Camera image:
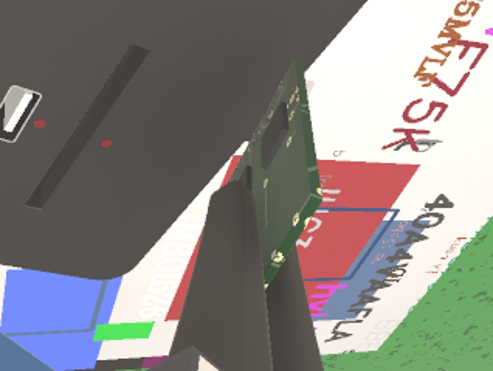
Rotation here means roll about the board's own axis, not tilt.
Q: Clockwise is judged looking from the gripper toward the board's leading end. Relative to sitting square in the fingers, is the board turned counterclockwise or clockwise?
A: counterclockwise
